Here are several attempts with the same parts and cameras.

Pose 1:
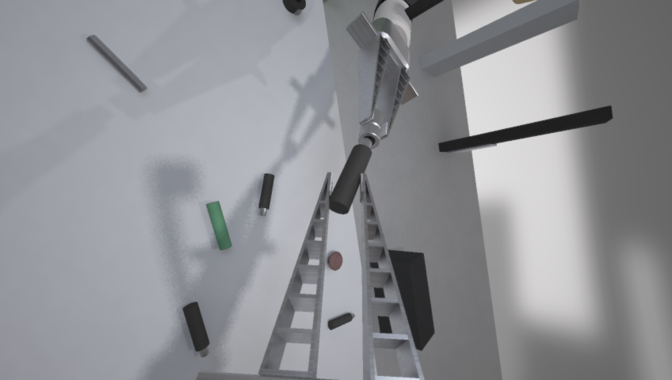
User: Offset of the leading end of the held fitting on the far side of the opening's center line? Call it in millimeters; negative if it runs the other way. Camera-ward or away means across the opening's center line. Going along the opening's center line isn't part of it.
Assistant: -4
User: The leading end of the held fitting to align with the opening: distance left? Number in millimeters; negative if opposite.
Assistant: -2
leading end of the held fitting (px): (366, 142)
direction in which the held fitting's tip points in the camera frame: [0.36, -0.78, 0.52]

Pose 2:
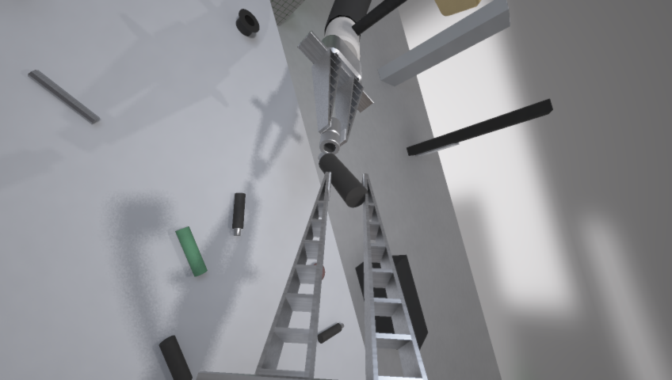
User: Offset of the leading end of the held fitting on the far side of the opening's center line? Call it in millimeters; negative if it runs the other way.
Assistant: 0
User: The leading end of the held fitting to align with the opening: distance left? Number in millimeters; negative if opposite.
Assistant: -4
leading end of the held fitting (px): (323, 156)
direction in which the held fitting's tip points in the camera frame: [-0.37, -0.51, 0.78]

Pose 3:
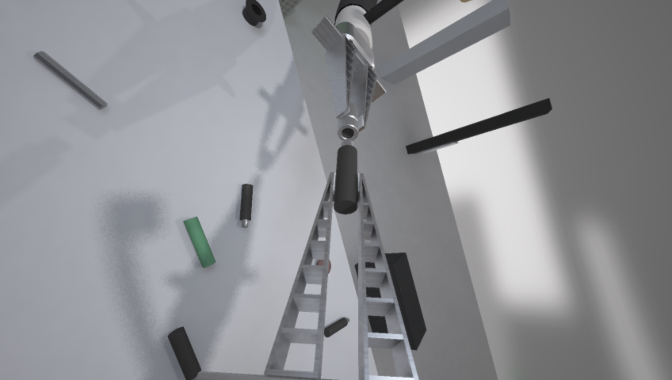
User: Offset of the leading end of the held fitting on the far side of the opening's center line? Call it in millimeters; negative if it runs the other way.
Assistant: 0
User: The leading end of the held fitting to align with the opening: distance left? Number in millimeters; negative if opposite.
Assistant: 0
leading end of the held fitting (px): (347, 143)
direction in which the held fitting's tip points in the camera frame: [0.05, -0.77, 0.64]

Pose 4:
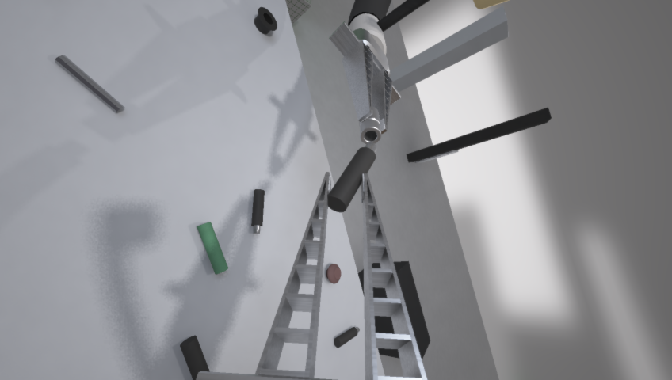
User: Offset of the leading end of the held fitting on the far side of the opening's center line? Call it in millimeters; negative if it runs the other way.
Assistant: 0
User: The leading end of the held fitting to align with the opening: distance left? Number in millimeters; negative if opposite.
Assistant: 0
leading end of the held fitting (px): (371, 147)
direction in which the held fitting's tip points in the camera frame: [0.45, -0.69, 0.57]

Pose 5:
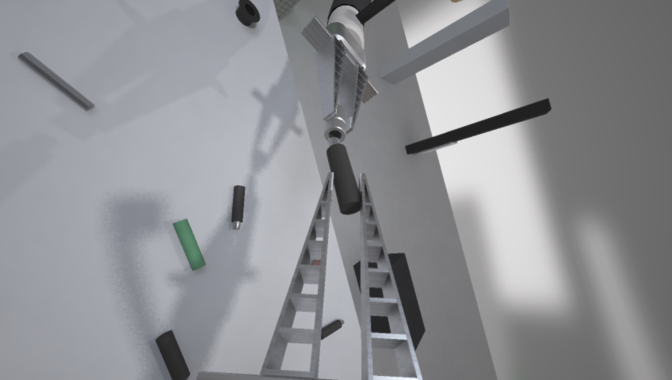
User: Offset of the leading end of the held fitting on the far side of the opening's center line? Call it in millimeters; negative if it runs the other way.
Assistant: -2
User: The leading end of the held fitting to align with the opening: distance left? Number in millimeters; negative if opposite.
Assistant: -1
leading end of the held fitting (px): (333, 141)
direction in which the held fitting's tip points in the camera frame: [-0.19, -0.80, 0.57]

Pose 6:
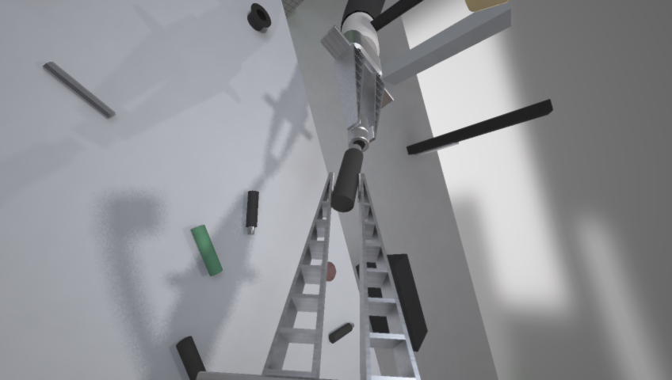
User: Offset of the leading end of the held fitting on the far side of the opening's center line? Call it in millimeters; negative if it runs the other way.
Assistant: -2
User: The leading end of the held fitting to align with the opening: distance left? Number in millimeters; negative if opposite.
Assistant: -2
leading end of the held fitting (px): (355, 148)
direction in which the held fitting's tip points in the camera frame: [0.19, -0.67, 0.71]

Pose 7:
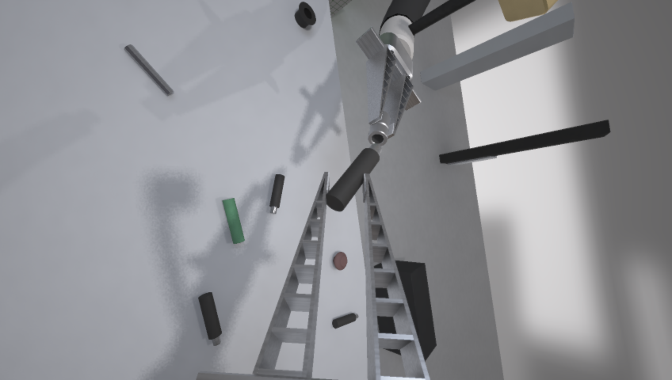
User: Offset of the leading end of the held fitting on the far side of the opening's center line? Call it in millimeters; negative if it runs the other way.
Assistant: -13
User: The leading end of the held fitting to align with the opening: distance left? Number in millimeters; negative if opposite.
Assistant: 0
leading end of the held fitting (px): (376, 148)
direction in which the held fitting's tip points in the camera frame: [0.52, -0.66, 0.54]

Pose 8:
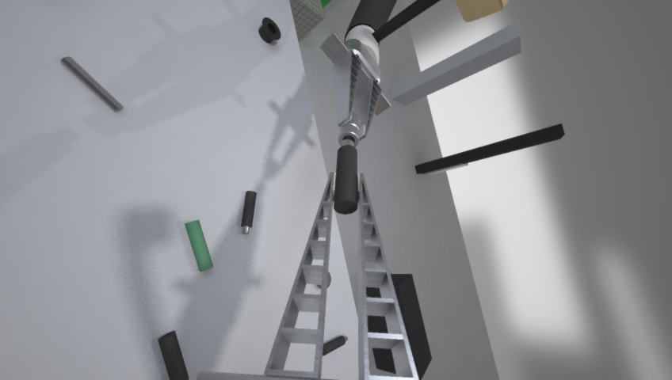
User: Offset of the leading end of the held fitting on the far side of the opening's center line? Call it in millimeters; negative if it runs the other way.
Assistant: -4
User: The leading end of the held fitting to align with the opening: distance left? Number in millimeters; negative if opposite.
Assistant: -1
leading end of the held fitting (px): (347, 143)
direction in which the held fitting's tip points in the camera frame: [0.05, -0.77, 0.64]
